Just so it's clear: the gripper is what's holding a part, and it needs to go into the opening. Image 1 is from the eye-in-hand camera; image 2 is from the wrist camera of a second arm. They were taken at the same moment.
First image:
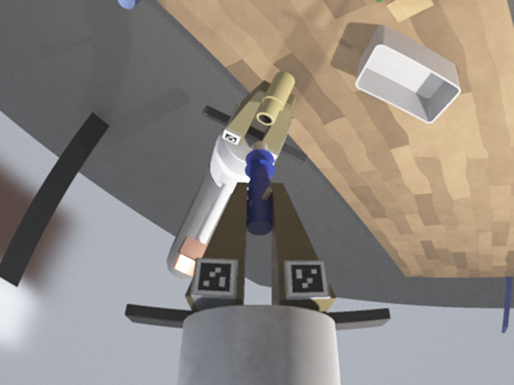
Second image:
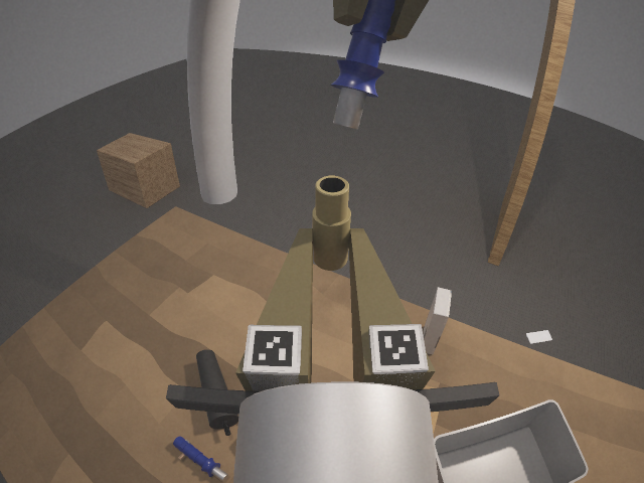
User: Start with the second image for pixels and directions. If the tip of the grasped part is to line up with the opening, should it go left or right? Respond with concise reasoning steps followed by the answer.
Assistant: Tip at (345, 126), opening at (332, 184)
Gap along the axis ≈ 24.8 mm
Pushed straight in, it lands at (343, 178)
Its miss has a component of 10.7 px right
Scale that way ≈ 2.41 px/mm
Offset = 10.7 / 2.41 = 4.4 mm
Final answer: Left
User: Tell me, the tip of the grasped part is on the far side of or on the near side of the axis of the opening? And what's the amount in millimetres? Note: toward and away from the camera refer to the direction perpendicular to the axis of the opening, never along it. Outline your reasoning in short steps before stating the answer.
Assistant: The second image: tip at (345, 126), opening at (332, 184)
The first image: tip at (259, 146), opening at (265, 119)
Let g be the gap along the axis, d the offset away from the second image's camera, and s the offset to the right in the second image
s ≈ 4.4 mm
In the second image it looks 22.6 mm out along the axis: 0.81 g + 0.59 d - 0.01 s = 22.6
In the first image it looks 18.2 mm out along the axis: 0.83 g - 0.56 d + 0.05 s = 18.2
Solving: g = 24.7 mm, d = 4.5 mm
Final answer: 4.5 mm to the far side
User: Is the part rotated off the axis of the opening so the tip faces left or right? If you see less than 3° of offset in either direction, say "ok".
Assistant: Left
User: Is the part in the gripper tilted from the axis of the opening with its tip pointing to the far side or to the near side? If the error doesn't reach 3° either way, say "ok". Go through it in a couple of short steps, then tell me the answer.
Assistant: If it were straight, the part would be seen about 63° from end-on
It's seen about 90° from end-on
Its back end leans 90 - 63 = 27° to the far side, so its tip points to the near side
Final answer: Near side
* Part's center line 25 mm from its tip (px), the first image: (259, 172)
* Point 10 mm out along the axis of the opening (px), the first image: (260, 129)
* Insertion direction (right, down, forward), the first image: [0.37, -0.86, 0.35]
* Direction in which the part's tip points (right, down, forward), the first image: [0.01, -0.74, 0.68]
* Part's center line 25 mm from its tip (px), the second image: (361, 64)
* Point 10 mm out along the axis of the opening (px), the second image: (332, 164)
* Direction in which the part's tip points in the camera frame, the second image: [-0.24, 0.92, 0.32]
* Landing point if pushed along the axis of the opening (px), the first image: (272, 119)
